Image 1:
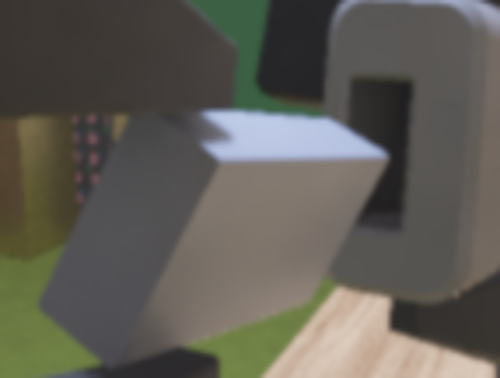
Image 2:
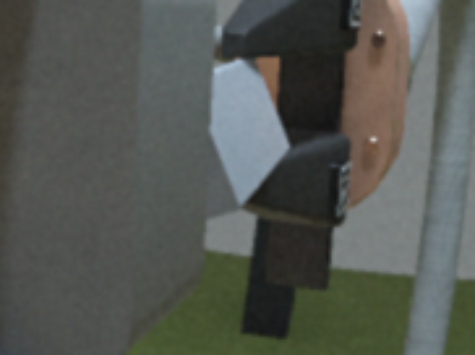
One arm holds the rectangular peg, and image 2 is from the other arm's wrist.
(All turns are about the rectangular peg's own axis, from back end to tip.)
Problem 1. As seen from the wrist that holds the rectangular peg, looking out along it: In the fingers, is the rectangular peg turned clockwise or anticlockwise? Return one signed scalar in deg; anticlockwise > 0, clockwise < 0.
-24.5

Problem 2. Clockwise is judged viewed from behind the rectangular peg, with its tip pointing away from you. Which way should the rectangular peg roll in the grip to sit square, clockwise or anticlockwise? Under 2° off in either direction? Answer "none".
anticlockwise

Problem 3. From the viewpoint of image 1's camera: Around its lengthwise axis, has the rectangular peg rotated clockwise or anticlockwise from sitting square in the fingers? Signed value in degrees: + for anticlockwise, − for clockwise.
-24.5

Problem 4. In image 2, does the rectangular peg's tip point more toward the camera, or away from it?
toward
